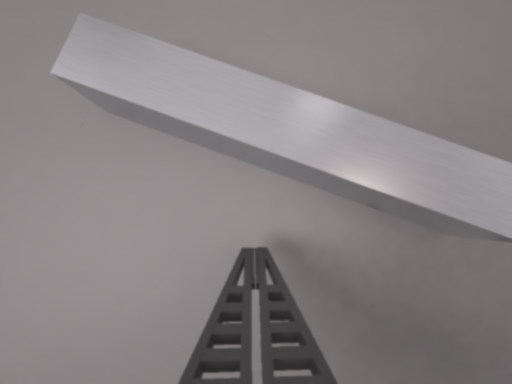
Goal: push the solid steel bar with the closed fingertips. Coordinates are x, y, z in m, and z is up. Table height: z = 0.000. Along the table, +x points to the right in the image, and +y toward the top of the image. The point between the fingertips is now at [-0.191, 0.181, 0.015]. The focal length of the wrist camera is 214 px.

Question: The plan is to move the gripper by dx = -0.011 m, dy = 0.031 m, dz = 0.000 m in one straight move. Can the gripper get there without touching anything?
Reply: Yes.

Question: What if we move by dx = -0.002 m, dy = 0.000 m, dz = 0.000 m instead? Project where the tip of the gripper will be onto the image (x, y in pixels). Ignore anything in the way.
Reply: [250, 250]

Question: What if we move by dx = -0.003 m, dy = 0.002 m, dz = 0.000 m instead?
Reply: [247, 247]
